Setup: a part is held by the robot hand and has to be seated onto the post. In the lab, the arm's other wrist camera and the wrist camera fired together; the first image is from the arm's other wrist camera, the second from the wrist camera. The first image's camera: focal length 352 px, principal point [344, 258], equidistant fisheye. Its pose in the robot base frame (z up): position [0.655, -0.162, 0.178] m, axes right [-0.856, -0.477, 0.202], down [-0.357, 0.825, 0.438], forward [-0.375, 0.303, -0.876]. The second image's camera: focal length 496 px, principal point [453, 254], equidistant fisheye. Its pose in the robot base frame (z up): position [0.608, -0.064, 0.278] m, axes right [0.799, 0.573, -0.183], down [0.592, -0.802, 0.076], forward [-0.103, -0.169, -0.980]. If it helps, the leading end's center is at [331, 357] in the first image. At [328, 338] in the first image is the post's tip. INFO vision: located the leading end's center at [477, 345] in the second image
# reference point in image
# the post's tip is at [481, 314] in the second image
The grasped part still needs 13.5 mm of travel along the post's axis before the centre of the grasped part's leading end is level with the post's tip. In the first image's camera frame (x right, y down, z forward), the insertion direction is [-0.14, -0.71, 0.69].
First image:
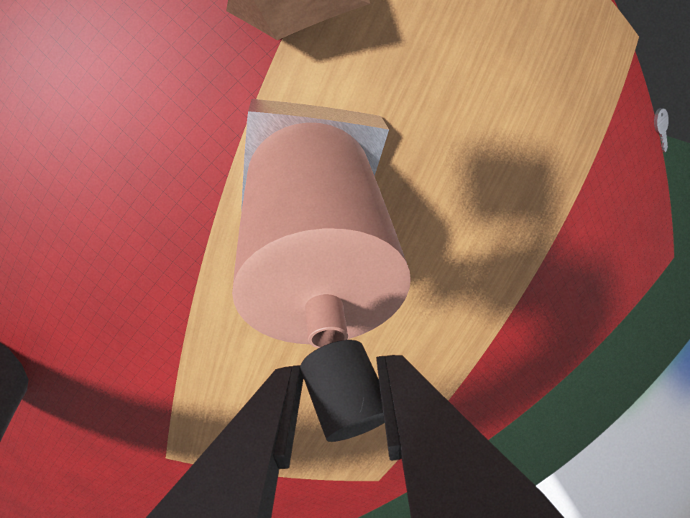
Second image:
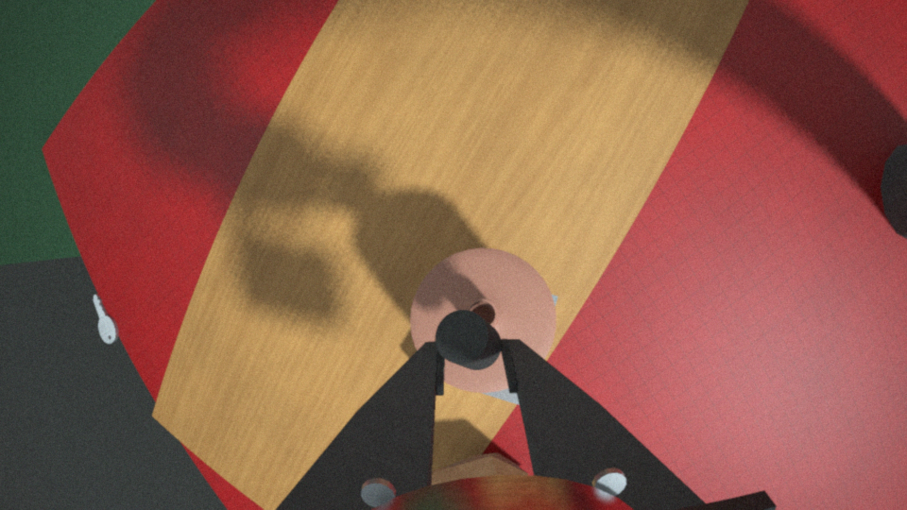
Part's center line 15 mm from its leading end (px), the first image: [353, 409]
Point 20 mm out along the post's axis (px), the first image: [336, 398]
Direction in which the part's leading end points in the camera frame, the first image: [-0.36, -0.71, 0.60]
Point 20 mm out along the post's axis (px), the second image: [480, 307]
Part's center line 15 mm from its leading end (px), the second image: [465, 339]
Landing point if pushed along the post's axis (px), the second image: [479, 348]
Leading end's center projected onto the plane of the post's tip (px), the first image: [326, 315]
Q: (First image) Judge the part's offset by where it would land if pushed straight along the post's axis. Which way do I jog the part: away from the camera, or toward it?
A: away
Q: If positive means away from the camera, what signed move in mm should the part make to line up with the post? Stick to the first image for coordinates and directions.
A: +13 mm
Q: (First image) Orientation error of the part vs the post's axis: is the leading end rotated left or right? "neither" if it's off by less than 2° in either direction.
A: Left
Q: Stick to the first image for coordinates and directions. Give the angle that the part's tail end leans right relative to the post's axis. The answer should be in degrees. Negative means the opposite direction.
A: 13
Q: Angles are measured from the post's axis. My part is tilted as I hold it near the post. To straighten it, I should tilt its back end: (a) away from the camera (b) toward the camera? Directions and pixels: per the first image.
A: b
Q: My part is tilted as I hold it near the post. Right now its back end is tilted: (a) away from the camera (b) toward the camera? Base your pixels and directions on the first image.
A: a
